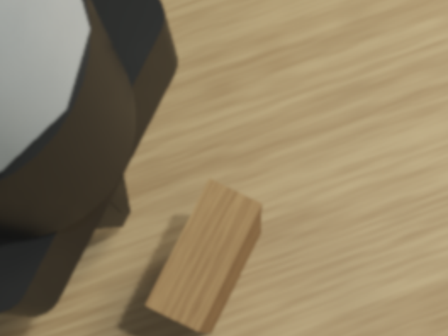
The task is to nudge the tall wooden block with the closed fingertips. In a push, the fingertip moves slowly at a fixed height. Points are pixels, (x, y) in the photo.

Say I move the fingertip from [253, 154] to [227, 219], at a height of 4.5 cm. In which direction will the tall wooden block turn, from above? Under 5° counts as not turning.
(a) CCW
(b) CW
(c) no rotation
c

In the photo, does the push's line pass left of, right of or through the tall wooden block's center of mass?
Through it
